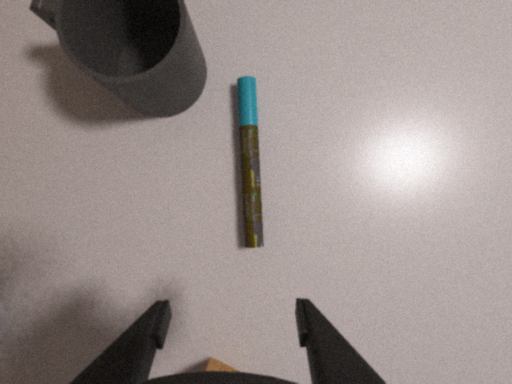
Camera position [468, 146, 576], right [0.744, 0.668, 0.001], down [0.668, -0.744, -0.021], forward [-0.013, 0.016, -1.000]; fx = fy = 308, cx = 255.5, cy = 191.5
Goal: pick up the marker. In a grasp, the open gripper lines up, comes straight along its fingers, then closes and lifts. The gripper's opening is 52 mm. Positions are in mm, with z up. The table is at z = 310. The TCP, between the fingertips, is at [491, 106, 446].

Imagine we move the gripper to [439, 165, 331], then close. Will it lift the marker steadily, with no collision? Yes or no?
No

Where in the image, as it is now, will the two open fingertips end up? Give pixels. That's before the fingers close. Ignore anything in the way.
[212, 156] and [277, 155]

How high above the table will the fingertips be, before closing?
21 mm

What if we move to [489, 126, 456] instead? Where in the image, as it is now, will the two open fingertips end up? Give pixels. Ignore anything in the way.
[195, 273] and [329, 271]

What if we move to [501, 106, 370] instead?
[213, 276] and [291, 275]
